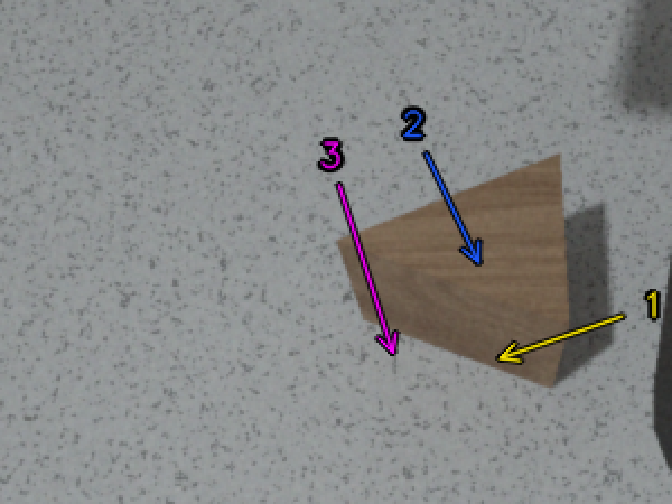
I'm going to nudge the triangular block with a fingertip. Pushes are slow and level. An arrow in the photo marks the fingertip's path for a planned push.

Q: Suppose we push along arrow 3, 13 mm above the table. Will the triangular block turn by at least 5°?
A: Yes
